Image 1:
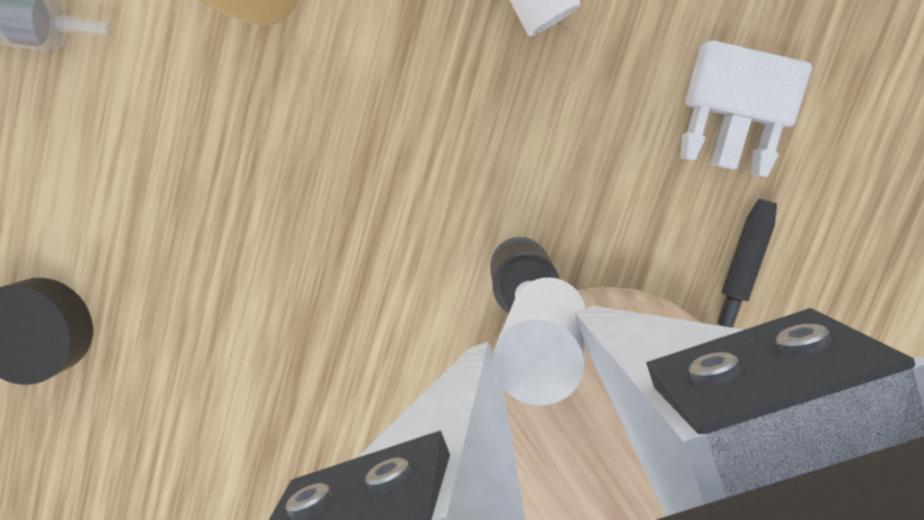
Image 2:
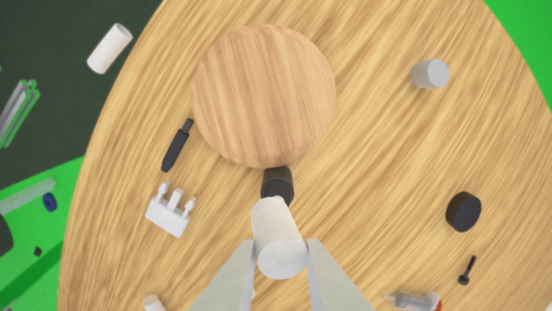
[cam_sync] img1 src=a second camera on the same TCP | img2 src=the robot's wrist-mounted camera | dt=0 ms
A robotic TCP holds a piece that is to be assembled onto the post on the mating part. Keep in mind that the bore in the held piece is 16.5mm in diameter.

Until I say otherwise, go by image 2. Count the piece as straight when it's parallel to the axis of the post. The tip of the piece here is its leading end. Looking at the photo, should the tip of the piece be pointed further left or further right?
It should be pointed further right.
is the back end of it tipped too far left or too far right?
right
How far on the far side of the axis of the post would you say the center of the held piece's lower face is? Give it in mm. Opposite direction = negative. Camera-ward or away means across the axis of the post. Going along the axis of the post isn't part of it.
-1.5
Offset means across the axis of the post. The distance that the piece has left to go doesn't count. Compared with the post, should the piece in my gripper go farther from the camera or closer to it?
It should go farther from the camera.
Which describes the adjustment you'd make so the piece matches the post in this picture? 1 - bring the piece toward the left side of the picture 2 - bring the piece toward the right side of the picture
2
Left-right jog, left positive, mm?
-3.4 mm
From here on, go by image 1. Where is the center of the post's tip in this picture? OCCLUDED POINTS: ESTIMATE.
[531, 301]
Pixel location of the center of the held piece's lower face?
[548, 312]
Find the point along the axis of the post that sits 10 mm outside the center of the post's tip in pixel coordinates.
[534, 310]
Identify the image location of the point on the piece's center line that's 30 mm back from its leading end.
[540, 352]
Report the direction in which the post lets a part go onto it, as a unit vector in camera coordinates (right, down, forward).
[0.03, -0.18, 0.98]
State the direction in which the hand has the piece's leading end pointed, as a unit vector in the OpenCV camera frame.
[0.19, -0.22, 0.96]
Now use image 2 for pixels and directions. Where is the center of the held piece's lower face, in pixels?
[269, 214]
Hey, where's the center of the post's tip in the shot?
[276, 208]
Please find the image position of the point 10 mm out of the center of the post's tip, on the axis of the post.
[276, 217]
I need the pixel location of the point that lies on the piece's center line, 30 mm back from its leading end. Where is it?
[280, 250]
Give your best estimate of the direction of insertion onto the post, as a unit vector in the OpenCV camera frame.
[0.01, -0.23, 0.97]
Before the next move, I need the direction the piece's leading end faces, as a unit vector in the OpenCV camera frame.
[-0.15, -0.24, 0.96]
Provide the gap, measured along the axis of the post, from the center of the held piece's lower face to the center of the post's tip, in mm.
10.1 mm
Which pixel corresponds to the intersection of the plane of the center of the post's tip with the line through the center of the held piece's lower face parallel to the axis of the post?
[270, 205]
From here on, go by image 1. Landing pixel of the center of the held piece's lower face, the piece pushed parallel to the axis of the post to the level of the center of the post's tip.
[545, 303]
